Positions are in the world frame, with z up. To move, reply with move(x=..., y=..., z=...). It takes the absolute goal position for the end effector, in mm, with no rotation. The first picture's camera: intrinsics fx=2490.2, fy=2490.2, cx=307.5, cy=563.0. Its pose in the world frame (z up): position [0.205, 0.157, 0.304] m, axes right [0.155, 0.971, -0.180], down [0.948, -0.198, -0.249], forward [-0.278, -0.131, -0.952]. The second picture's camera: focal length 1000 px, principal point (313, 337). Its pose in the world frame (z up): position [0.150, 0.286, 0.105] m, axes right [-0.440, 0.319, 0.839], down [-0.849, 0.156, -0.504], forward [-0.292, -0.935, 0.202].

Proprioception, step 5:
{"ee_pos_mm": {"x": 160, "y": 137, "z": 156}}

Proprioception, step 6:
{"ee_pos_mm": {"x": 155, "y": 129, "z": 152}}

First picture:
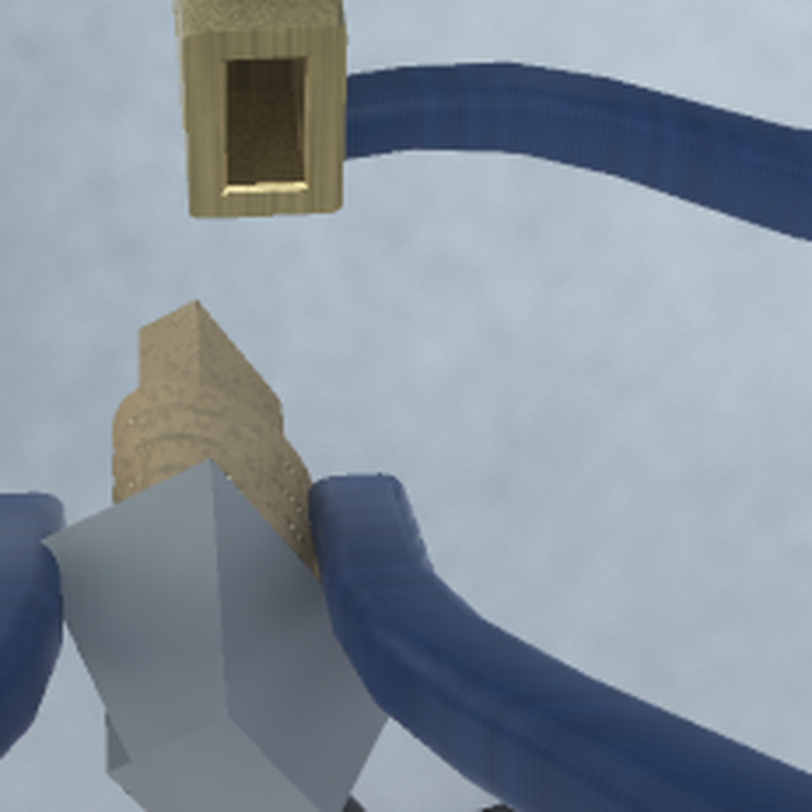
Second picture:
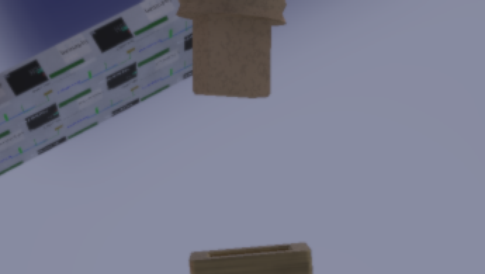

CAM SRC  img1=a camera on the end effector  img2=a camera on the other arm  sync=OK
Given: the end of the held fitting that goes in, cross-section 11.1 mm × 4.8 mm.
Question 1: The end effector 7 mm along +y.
move(x=155, y=136, z=152)
